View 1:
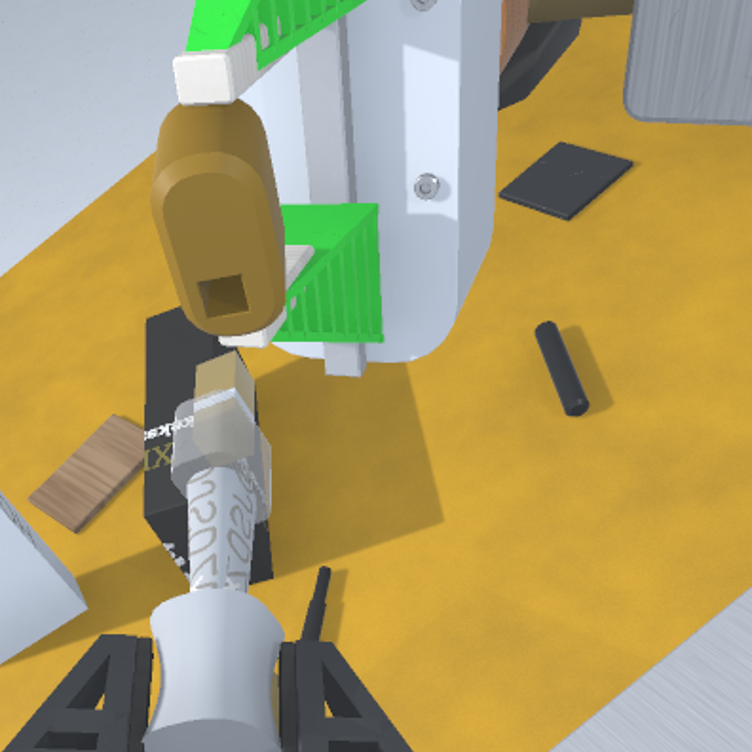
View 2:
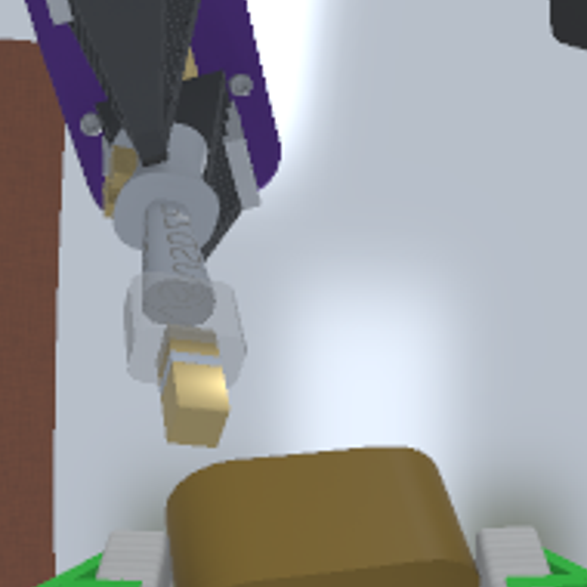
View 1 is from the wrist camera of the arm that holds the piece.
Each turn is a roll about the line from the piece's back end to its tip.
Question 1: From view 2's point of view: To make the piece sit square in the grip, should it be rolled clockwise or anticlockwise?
anticlockwise

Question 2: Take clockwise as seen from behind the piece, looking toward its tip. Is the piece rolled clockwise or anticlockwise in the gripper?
anticlockwise

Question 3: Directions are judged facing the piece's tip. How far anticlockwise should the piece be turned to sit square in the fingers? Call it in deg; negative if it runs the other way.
29

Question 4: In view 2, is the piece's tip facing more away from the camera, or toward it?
toward
